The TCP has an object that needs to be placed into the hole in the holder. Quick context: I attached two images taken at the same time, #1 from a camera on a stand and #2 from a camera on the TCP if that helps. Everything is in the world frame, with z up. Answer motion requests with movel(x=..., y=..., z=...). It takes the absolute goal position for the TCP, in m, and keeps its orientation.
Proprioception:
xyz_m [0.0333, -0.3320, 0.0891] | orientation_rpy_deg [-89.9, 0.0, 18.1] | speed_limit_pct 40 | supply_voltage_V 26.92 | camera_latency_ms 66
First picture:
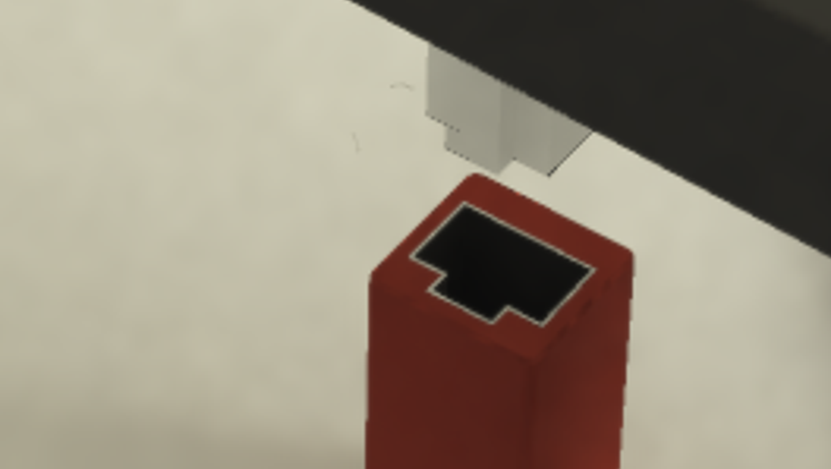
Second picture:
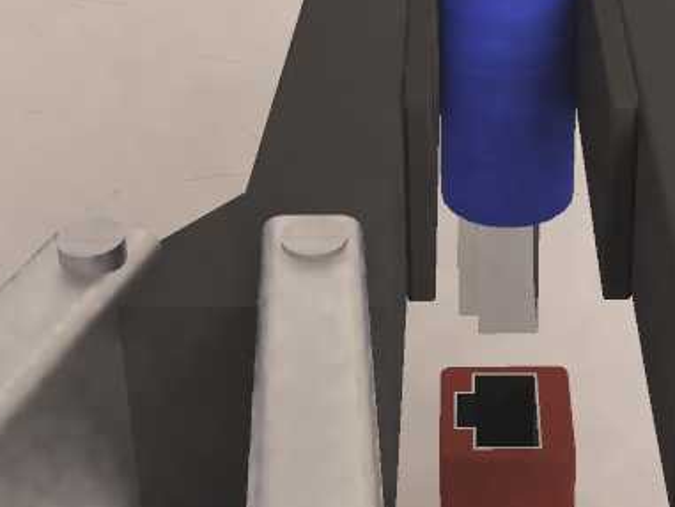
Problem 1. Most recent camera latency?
66 ms
